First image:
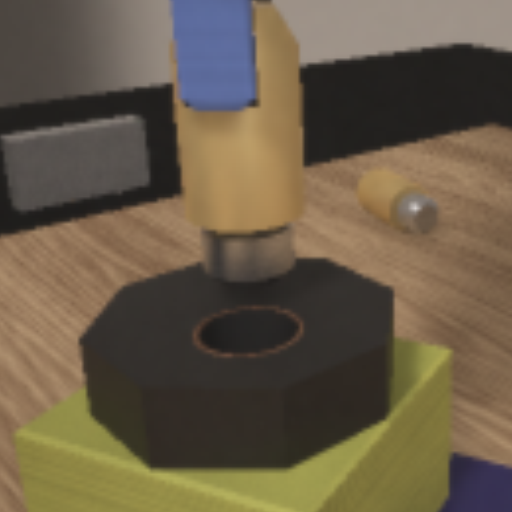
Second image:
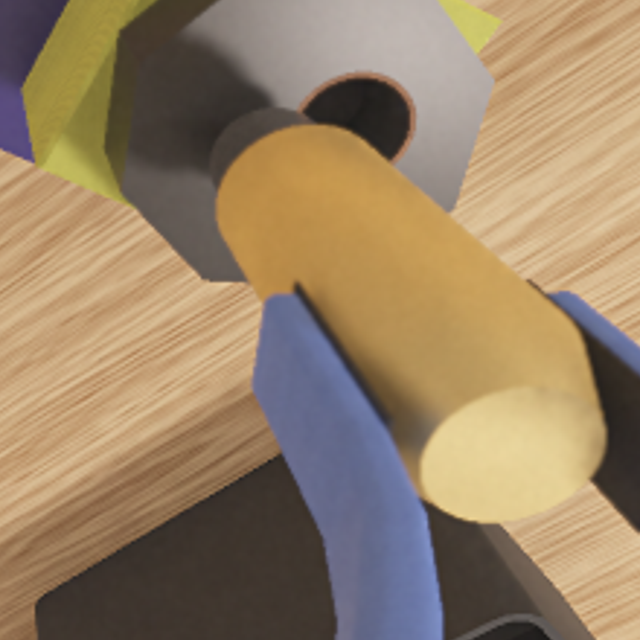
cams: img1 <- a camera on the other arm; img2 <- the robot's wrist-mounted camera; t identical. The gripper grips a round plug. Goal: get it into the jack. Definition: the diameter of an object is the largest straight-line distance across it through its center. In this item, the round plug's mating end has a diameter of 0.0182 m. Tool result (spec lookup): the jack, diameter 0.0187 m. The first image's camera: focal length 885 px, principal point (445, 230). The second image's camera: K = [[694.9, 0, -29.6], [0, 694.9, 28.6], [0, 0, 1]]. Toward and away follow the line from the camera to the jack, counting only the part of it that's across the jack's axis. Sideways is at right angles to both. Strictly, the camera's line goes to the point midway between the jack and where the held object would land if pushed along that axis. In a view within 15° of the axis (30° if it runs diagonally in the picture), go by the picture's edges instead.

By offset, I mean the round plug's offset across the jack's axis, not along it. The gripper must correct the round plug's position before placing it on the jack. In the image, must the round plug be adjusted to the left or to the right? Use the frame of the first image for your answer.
To the left

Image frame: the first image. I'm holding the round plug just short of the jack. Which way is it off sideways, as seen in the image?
Right.

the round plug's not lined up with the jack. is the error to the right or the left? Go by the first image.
to the right

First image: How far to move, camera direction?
16 mm toward the camera.

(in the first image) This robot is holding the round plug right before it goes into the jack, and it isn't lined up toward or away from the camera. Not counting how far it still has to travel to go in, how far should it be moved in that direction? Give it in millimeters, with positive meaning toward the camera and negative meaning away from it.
+16 mm
